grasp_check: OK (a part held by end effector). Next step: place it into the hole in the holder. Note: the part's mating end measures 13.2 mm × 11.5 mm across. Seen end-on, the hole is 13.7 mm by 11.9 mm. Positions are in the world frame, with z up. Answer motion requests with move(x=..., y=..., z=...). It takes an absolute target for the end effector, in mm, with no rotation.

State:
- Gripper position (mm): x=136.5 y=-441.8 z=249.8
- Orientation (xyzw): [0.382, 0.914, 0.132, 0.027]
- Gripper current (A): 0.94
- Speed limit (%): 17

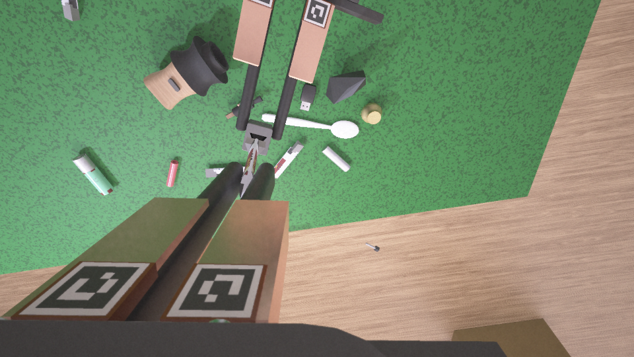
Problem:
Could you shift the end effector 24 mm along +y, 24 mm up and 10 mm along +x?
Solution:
move(x=146.5, y=-417.8, z=273.8)
